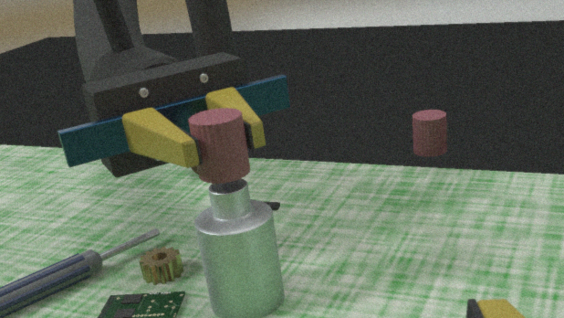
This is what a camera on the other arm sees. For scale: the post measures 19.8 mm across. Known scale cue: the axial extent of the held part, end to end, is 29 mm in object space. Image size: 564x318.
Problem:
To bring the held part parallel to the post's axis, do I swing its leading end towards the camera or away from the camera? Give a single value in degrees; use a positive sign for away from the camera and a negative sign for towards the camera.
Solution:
0
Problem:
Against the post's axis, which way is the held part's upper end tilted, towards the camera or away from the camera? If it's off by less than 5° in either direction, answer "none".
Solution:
none
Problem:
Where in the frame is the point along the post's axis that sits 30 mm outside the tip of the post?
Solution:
(217, 127)
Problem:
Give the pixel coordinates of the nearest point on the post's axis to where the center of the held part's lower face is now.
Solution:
(225, 172)
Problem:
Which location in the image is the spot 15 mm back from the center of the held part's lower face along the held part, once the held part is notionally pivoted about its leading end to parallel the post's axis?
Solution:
(219, 144)
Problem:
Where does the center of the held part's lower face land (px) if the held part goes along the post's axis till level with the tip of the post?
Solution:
(227, 185)
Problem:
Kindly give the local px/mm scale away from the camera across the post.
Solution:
0.8
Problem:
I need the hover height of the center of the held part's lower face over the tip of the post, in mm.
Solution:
6.8
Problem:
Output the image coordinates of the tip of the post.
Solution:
(227, 185)
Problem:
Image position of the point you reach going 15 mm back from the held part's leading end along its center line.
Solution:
(219, 144)
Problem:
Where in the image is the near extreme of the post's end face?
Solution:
(229, 193)
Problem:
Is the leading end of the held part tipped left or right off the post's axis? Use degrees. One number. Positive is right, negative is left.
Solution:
0
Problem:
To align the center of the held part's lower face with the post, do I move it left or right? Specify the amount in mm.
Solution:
0.4 mm right
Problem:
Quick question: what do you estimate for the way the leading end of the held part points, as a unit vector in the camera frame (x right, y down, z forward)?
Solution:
[0.11, 0.89, 0.45]
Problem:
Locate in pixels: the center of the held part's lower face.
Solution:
(224, 173)
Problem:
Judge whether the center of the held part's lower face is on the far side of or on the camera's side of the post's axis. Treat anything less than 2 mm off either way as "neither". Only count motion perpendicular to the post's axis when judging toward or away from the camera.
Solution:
neither
